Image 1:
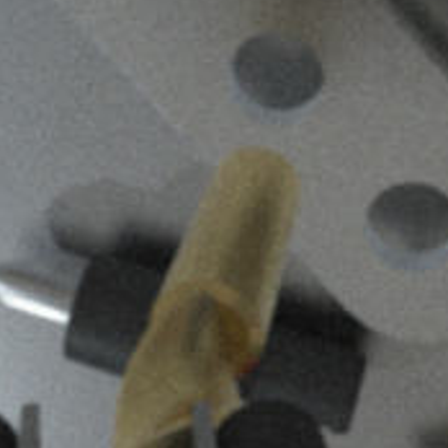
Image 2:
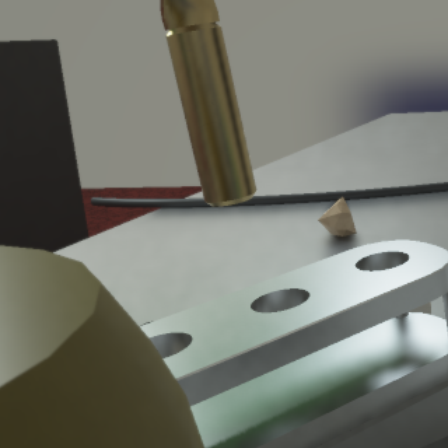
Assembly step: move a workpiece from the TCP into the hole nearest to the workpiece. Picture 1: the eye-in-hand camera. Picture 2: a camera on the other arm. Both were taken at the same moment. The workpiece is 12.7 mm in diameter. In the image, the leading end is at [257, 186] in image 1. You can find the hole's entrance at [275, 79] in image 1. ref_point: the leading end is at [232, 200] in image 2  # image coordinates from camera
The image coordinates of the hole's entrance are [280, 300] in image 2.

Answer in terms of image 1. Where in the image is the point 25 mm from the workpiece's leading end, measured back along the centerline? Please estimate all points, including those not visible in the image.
[228, 269]

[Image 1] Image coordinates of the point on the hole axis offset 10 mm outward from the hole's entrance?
[269, 99]

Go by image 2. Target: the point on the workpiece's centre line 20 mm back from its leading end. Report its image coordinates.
[213, 119]

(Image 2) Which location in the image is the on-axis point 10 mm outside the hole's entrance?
[272, 263]

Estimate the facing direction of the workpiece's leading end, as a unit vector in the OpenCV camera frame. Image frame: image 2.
[0.16, 0.95, 0.25]

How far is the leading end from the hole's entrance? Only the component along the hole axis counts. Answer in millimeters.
27 mm

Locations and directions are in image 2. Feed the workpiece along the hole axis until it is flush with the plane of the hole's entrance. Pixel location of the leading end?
[254, 302]

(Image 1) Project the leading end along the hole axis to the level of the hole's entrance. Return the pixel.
[275, 121]

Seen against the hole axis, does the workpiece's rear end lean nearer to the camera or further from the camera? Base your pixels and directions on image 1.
further

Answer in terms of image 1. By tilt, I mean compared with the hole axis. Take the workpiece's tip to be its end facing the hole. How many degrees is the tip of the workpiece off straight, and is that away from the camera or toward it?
1.7°, toward the camera

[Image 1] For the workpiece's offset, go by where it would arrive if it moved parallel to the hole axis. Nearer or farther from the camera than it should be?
farther

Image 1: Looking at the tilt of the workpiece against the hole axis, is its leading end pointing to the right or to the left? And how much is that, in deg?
1.8 degrees right
